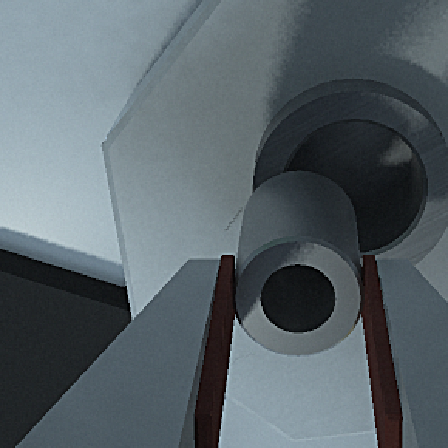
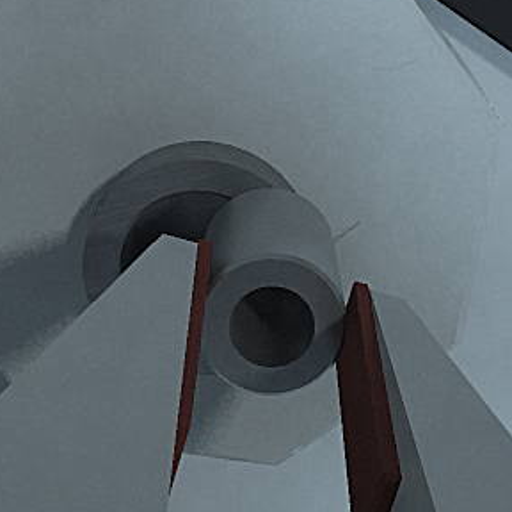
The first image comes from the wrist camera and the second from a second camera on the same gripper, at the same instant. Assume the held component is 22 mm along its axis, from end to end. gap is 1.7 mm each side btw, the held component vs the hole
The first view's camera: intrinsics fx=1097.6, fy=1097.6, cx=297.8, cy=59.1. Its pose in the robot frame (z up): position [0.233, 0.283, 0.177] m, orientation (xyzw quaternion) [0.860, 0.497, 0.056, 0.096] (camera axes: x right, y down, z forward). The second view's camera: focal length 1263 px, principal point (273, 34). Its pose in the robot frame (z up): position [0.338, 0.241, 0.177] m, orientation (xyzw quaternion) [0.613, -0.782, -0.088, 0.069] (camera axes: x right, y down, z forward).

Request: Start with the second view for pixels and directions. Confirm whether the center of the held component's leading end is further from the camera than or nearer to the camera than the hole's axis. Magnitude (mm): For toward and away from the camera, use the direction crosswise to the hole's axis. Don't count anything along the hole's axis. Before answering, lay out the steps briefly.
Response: The second view: leading end at (269, 250), hole at (197, 269)
The first view: leading end at (299, 224), hole at (354, 189)
Let g be the gap along the axis, d the offset away from the second view's camera, and s the offset to the right in the second view
s ≈ 8.4 mm
In the second view it looks -3.3 mm out along the axis: 0.4 g + 0.91 d - 0.06 s = -3.3
In the first view it looks 3.6 mm out along the axis: 0.34 g - 0.94 d + 0.05 s = 3.6
Solving: g = 0.4 mm, d = -3.2 mm
=> Nearer, 3.2 mm

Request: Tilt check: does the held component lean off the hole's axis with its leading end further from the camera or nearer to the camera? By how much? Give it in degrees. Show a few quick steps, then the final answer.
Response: If it were straight, the held component would be seen about 22° from end-on
It's seen about 21° from end-on
Its tail end leans 22 - 21 = 1° nearer to the camera, so its leading end points further from the camera
=> Further, 1°
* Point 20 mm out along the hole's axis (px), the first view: (362, 246)
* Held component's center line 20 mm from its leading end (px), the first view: (298, 291)
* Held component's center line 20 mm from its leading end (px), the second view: (271, 319)
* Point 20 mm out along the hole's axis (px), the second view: (186, 346)
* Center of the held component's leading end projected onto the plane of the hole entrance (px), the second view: (269, 249)
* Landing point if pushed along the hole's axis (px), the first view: (299, 223)
